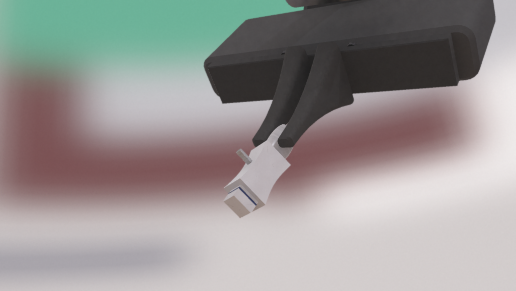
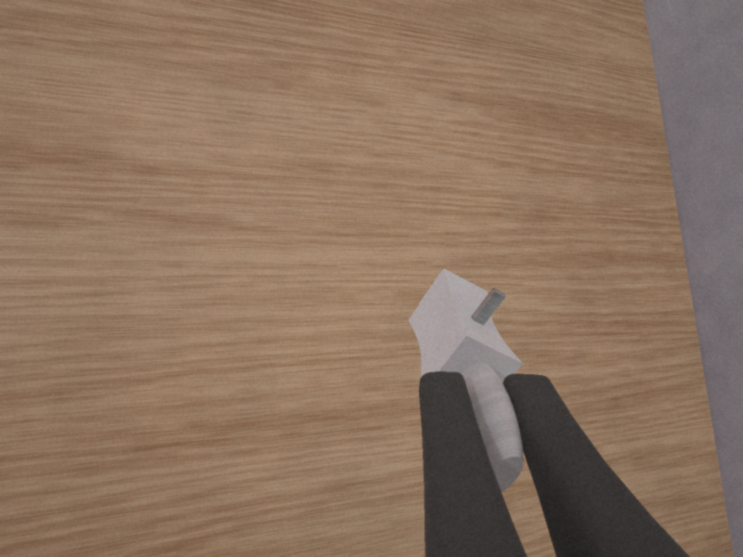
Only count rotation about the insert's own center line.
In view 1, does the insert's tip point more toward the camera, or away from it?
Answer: toward

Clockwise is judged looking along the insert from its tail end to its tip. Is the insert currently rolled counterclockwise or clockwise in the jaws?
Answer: clockwise
